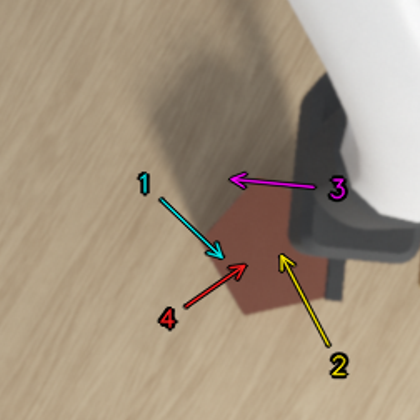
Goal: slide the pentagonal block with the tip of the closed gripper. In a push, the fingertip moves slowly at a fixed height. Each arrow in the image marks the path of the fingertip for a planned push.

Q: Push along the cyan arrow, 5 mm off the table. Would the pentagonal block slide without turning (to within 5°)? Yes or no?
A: No
